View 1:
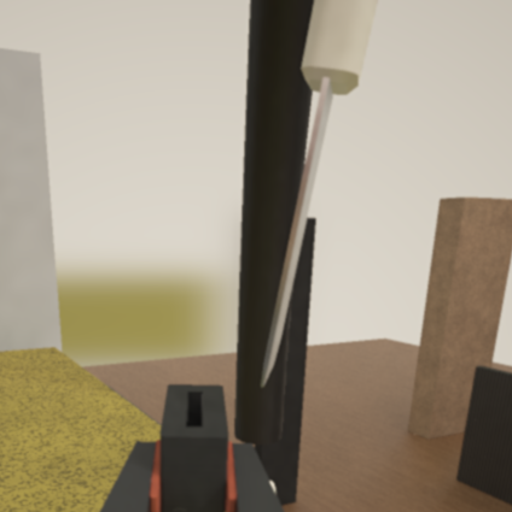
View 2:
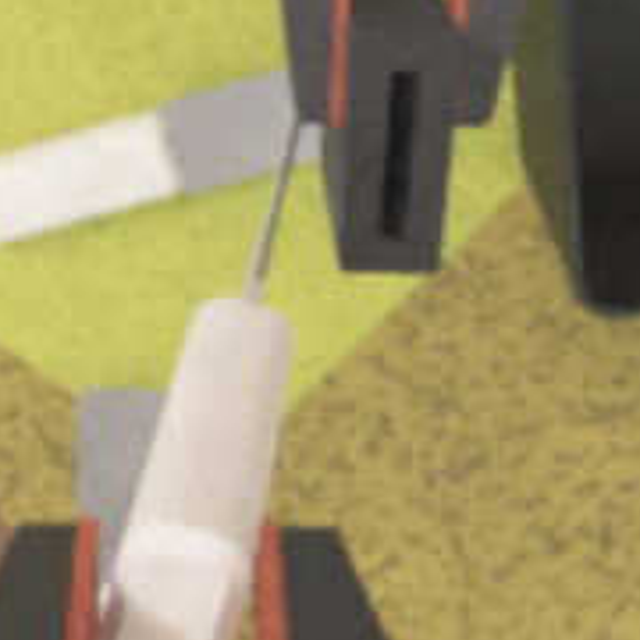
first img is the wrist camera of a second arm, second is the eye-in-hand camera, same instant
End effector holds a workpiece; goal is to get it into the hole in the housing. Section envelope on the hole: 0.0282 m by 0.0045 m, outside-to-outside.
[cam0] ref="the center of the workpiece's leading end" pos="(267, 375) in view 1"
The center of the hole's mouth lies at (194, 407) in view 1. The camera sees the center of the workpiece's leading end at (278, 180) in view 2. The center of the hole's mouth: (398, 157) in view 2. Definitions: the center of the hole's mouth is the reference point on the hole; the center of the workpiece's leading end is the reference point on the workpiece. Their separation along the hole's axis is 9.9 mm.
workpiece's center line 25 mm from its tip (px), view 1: (287, 283)
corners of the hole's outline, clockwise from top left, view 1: (187, 391), (202, 391), (203, 427), (185, 426)
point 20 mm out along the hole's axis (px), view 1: (196, 337)
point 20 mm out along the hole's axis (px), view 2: (412, 203)
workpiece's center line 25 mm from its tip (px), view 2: (264, 238)
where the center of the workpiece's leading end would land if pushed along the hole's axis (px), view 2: (276, 157)
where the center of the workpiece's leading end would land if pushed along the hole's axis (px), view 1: (265, 408)
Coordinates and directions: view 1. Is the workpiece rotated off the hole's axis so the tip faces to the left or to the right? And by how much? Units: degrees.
left, 7.5°
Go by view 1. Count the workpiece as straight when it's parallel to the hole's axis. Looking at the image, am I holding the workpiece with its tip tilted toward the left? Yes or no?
Yes
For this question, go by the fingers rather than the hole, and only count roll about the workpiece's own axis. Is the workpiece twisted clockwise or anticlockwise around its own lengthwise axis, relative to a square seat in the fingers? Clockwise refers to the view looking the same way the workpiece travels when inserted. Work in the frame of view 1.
clockwise
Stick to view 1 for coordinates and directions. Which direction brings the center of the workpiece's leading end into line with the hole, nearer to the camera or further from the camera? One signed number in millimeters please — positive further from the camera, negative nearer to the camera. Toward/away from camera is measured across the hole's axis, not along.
-1.7
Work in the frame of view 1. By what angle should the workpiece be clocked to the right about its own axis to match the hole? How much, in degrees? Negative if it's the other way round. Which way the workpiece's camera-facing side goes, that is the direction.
13.9
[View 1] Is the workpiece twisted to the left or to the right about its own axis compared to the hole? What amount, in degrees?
left, 13.9°
